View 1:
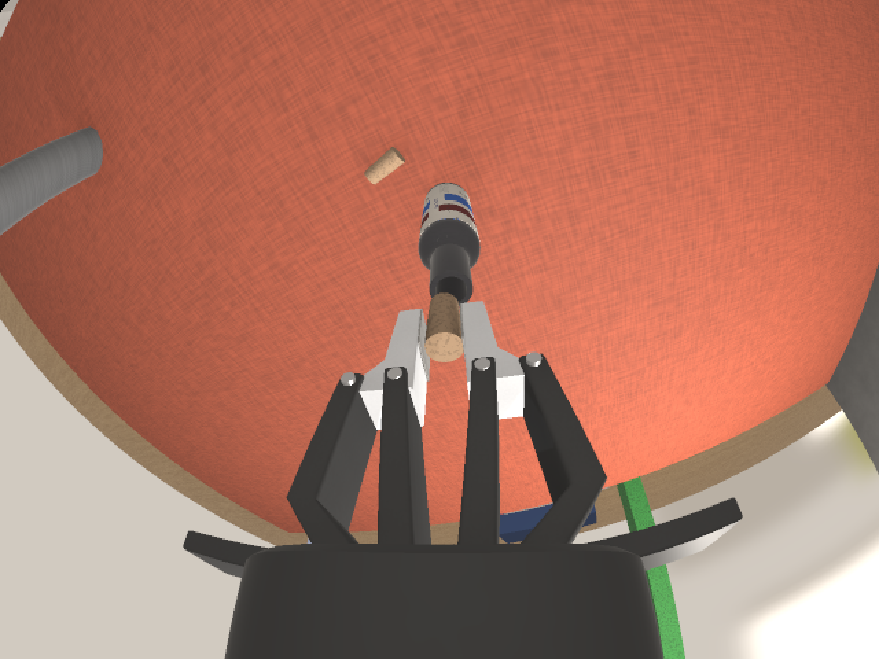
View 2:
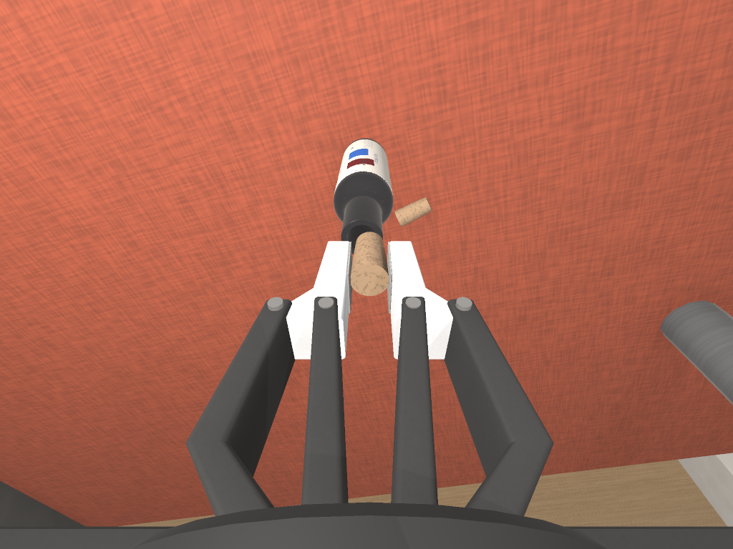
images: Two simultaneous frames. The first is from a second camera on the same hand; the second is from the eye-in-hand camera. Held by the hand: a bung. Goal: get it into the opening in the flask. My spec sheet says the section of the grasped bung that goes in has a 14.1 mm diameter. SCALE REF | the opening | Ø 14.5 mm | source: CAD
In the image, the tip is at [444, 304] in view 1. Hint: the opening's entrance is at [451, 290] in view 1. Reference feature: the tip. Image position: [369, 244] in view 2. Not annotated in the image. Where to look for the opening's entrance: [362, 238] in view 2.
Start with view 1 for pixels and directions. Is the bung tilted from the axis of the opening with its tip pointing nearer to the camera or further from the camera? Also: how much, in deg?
0°
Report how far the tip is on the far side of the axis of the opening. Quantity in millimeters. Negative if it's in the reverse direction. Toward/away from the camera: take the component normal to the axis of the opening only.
2
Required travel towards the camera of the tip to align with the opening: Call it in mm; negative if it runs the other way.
2
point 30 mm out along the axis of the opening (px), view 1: [453, 332]
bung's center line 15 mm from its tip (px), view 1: [444, 326]
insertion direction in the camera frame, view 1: [-0.01, -0.64, 0.77]
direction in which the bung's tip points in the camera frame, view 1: [-0.01, -0.64, 0.77]
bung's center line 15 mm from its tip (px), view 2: [369, 262]
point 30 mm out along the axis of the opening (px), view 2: [360, 274]
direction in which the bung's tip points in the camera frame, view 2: [0.00, -0.56, 0.83]
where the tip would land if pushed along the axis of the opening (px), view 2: [369, 235]
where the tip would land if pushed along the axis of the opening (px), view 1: [443, 294]
